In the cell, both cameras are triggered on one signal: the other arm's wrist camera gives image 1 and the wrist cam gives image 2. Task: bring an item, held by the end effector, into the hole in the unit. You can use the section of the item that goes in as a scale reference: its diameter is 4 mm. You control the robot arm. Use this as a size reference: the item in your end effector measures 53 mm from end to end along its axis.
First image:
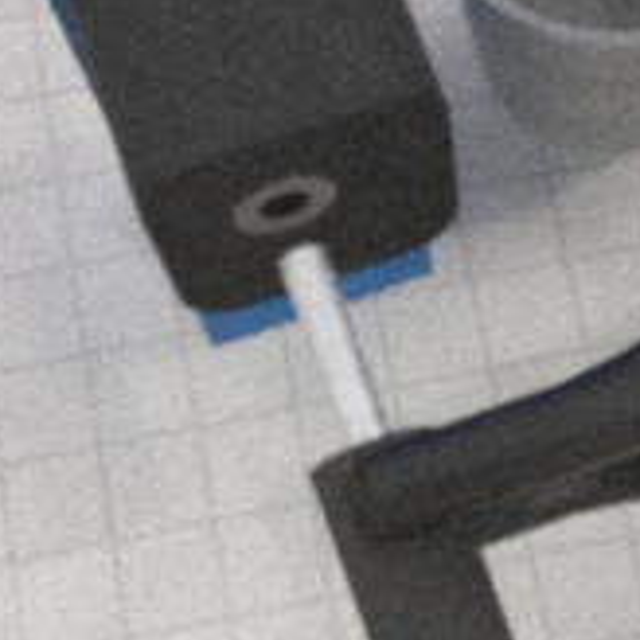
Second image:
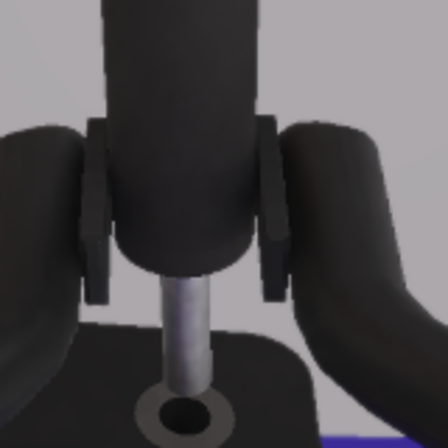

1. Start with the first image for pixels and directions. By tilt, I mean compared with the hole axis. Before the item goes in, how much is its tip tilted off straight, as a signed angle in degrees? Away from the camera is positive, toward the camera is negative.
-7°
